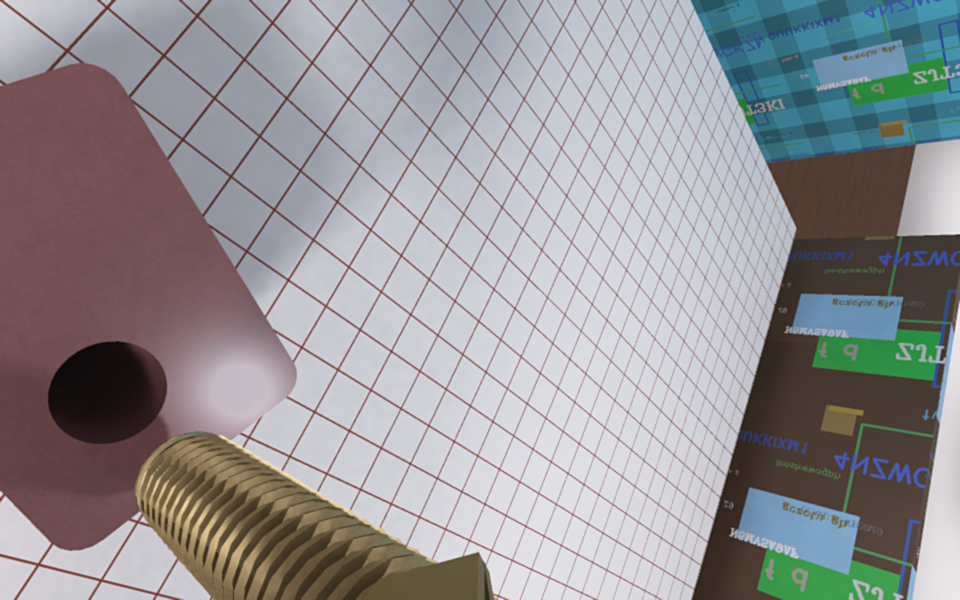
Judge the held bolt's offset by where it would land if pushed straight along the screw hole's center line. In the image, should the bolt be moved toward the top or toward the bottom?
Top
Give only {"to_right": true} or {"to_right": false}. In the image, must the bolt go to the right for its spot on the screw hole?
{"to_right": false}
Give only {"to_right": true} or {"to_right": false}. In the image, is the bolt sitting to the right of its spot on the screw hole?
{"to_right": true}
